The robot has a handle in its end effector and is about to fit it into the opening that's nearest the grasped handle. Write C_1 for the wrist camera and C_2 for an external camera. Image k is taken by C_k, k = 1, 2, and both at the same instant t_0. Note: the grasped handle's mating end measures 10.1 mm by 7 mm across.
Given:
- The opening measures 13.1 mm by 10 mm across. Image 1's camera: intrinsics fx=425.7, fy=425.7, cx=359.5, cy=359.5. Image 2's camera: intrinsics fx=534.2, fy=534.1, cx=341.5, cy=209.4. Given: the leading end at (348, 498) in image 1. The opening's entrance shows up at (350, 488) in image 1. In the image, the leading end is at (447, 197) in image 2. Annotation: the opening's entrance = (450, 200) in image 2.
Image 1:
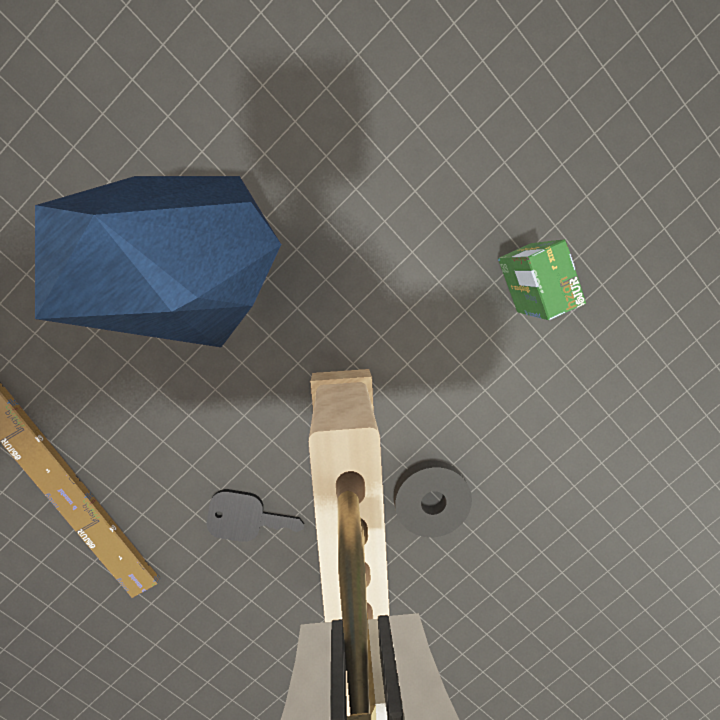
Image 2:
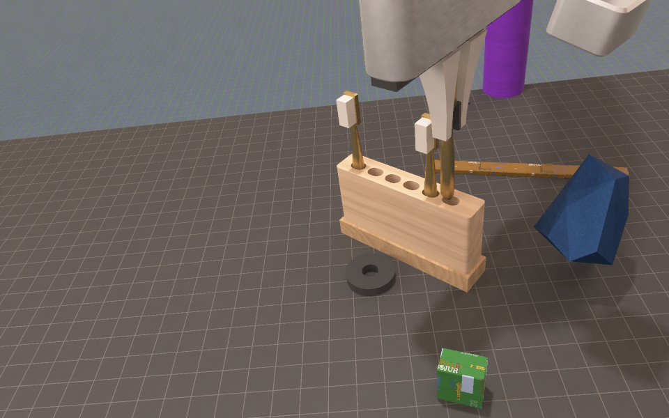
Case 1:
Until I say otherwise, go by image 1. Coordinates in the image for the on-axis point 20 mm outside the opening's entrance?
(353, 523)
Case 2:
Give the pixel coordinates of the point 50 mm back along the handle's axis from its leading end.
(354, 619)
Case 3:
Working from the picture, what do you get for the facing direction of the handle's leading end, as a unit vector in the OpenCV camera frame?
[-0.06, -0.23, 0.97]
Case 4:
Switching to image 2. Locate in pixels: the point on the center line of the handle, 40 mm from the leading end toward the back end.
(447, 151)
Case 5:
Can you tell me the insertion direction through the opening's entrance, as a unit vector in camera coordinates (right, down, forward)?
[0.11, 0.77, 0.63]
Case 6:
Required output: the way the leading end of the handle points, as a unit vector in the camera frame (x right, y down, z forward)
[0.12, 0.77, 0.62]
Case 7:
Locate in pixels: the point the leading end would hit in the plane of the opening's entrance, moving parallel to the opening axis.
(447, 197)
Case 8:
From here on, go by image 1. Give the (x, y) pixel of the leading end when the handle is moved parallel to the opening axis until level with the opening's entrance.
(347, 498)
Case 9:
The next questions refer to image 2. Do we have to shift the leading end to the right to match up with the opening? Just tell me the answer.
yes
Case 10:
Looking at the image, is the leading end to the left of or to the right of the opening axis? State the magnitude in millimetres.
left, 2 mm
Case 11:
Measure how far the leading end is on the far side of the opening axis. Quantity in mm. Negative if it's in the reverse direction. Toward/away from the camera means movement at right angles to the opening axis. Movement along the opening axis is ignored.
3
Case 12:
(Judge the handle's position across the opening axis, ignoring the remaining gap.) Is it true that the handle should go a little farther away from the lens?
No
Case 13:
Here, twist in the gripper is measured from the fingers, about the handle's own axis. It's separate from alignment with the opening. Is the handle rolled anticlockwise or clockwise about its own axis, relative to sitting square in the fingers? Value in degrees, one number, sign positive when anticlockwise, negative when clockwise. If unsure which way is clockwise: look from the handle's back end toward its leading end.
0
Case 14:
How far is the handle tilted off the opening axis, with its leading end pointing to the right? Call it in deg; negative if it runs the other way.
1
